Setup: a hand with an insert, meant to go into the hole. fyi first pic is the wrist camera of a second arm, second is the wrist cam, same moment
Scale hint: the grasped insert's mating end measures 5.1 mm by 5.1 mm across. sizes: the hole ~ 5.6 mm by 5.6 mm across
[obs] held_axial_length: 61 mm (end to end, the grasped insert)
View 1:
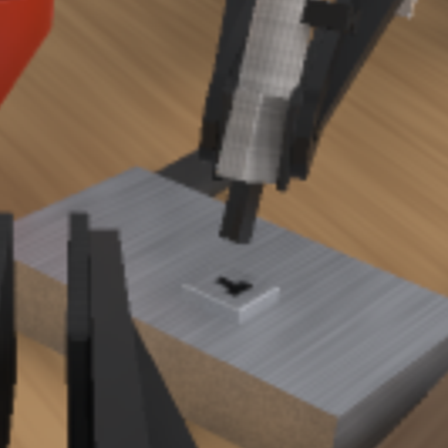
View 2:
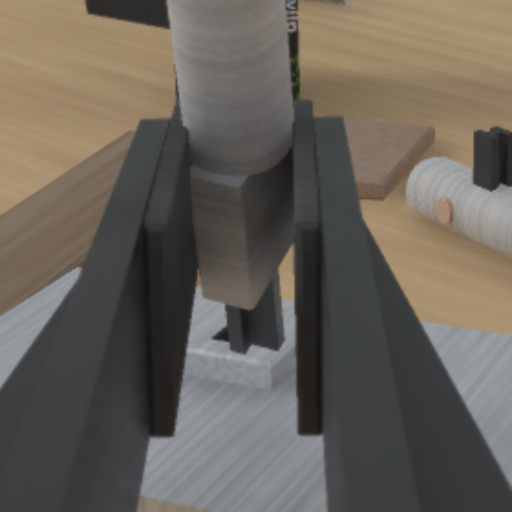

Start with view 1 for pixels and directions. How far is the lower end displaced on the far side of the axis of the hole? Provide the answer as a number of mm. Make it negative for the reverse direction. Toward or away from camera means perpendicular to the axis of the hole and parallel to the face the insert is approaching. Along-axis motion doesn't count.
11
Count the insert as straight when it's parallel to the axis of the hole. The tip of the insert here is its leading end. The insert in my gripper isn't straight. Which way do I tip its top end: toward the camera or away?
Toward the camera.
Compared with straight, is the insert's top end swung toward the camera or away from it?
The top end is swung away from the camera.
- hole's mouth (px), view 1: [230, 285]
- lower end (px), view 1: [232, 240]
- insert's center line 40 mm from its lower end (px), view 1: [280, 30]
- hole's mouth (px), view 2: [245, 333]
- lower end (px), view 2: [260, 341]
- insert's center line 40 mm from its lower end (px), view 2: [230, 41]
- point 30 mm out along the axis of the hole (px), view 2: [236, 84]
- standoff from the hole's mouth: 4 mm
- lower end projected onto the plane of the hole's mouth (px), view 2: [261, 371]
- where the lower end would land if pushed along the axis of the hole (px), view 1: [229, 257]
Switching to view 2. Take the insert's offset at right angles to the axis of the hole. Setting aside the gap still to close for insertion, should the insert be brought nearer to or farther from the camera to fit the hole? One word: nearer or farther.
farther
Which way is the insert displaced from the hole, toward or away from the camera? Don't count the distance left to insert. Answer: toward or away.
toward
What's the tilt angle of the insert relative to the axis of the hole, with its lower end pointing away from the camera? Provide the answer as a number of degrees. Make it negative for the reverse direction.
21.0
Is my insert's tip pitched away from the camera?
Yes.
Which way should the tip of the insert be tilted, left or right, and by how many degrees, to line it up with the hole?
Left, 2.9 degrees
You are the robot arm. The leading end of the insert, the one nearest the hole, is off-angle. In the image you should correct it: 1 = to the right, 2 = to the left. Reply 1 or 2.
2
